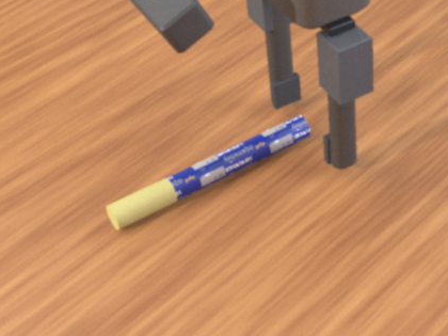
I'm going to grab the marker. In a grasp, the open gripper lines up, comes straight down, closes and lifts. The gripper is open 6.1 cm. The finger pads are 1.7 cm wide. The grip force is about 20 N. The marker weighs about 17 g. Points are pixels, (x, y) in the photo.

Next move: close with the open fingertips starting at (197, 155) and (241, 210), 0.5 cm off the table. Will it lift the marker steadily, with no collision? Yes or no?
Yes
